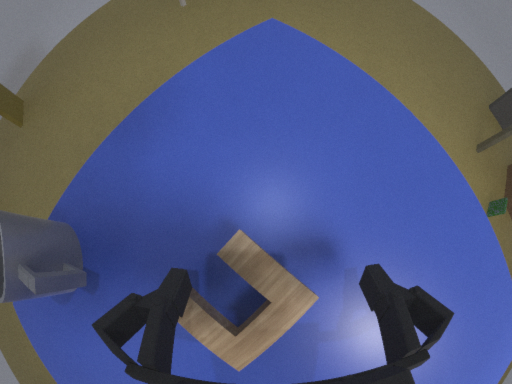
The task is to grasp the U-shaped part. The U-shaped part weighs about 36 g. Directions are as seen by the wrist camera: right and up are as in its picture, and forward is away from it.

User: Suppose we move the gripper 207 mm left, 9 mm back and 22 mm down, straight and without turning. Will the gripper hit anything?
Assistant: Yes.
